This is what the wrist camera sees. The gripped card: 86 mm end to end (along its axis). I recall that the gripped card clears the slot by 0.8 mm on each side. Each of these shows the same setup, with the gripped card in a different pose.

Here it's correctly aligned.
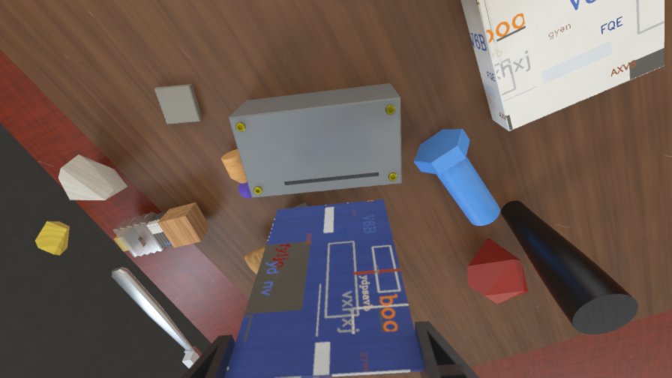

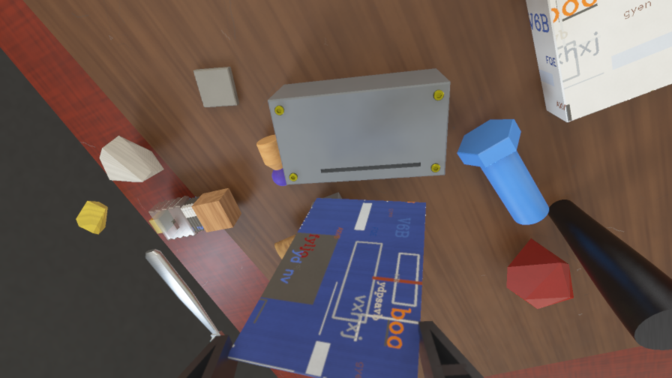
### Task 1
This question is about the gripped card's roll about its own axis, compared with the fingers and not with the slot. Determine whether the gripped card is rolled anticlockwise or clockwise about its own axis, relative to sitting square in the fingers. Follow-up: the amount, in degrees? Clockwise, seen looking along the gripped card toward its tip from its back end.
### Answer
0°

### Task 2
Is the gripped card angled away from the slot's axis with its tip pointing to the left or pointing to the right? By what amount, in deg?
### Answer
10° right

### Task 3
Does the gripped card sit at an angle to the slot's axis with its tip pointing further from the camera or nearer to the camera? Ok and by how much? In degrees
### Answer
2° nearer

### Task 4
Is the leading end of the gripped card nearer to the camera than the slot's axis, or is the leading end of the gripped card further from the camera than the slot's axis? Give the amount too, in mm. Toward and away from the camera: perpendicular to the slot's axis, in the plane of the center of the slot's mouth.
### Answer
4.5 mm further

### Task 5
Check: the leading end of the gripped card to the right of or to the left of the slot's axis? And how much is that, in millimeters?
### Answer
0.6 mm left

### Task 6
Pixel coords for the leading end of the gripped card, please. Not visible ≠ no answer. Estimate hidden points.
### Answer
(368, 200)

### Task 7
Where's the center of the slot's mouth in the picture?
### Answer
(369, 167)

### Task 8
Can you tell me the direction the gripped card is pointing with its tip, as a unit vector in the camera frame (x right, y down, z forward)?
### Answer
[0.26, -0.52, 0.81]

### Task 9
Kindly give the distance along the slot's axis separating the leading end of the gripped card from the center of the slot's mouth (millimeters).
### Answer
27.1

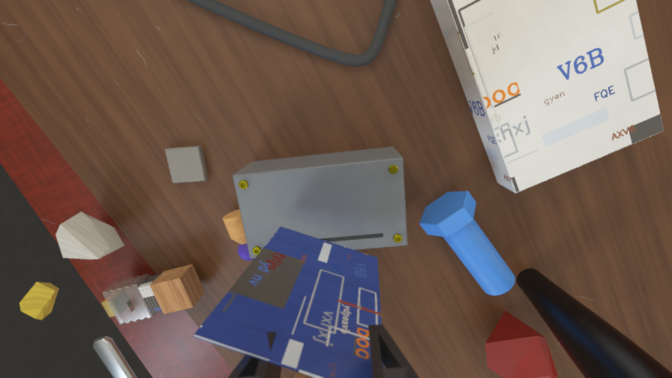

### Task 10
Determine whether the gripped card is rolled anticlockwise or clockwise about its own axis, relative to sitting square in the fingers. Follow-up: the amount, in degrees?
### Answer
23° clockwise

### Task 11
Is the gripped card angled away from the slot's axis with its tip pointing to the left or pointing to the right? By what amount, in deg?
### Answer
4° right

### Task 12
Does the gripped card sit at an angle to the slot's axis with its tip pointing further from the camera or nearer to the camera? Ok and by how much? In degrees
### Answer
3° further

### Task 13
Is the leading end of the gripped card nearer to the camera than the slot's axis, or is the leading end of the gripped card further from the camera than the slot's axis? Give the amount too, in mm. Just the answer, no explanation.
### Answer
2.4 mm nearer

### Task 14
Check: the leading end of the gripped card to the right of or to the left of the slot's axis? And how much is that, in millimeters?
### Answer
2.5 mm left

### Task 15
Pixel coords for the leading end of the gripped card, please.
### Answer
(328, 242)

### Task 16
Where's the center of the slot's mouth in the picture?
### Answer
(333, 239)

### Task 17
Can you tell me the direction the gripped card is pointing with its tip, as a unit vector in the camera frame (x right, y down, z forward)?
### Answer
[0.10, -0.22, 0.97]

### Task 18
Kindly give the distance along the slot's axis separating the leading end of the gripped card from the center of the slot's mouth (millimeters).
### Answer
9.1
